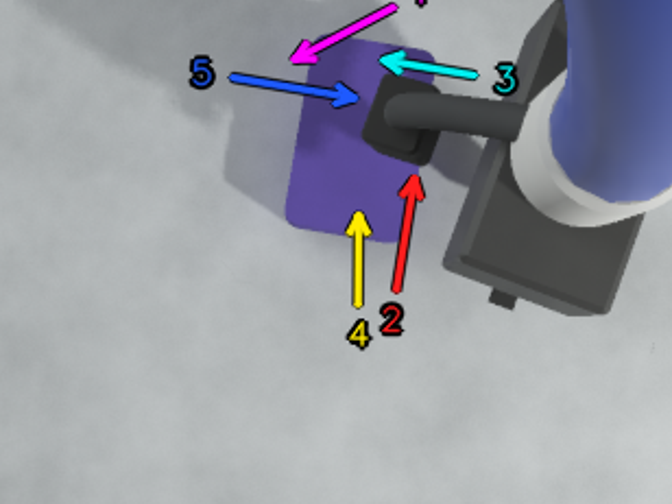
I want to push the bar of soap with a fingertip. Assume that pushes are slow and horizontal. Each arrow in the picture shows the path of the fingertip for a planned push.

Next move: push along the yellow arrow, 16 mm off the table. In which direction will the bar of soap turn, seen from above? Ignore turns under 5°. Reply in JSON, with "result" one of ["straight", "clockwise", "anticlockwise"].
{"result": "straight"}

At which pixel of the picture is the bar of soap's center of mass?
(359, 140)

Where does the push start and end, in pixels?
From (358, 304) to (358, 215)
